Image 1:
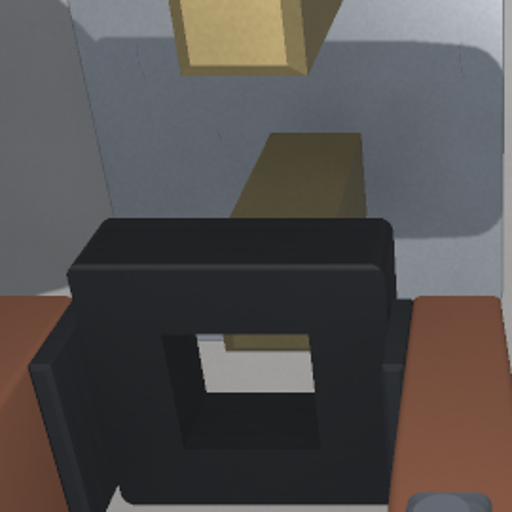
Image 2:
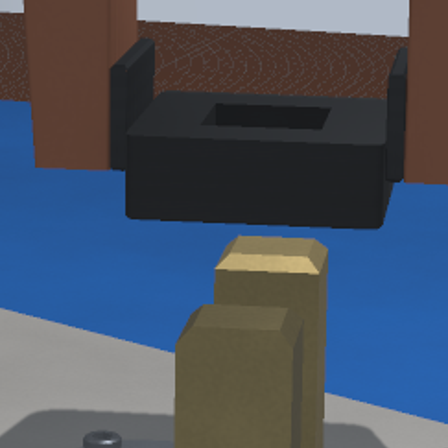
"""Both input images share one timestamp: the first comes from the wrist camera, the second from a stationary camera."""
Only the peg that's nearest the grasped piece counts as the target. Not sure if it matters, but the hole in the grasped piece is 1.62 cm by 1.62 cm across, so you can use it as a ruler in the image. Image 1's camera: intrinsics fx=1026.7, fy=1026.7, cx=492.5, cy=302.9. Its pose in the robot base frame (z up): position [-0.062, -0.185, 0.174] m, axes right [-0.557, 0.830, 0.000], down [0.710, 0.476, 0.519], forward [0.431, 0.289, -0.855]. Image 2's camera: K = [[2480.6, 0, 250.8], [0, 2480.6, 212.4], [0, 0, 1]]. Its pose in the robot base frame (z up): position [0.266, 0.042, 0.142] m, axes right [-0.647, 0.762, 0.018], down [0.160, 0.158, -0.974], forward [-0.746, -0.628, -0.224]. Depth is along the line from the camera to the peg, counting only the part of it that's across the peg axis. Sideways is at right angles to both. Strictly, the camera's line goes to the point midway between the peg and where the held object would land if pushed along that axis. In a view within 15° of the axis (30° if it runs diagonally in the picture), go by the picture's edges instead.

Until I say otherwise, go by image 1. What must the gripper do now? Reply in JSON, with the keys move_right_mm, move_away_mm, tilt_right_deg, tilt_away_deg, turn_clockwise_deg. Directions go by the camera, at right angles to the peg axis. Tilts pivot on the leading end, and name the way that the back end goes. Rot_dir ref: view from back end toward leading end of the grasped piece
{"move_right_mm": -0.1, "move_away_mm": 6.2, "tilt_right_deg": 0, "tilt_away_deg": 0, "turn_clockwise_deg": 0}

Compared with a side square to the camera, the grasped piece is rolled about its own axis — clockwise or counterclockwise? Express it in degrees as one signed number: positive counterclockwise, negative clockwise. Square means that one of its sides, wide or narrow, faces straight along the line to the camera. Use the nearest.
22.2

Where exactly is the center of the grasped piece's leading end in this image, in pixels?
(262,339)

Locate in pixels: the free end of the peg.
(271,313)

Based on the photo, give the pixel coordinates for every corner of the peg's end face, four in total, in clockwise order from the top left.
(223,276), (309,276), (317,348), (234,348)

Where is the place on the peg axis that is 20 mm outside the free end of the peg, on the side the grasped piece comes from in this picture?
(241,399)

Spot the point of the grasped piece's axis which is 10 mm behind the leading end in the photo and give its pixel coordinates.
(246,387)

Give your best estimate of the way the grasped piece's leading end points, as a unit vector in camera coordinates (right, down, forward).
[0.00, -0.52, 0.85]

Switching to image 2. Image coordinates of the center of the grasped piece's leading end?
(265,197)

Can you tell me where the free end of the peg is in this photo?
(241,316)

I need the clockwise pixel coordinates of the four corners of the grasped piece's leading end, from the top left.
(161,167), (396,176), (381,230), (123,219)

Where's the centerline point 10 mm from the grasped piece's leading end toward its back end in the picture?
(267,125)

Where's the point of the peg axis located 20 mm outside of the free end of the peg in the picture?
(243,172)

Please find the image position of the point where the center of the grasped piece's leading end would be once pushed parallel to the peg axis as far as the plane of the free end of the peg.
(263,306)

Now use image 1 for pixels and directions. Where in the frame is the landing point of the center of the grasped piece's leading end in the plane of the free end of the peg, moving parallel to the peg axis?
(284,277)
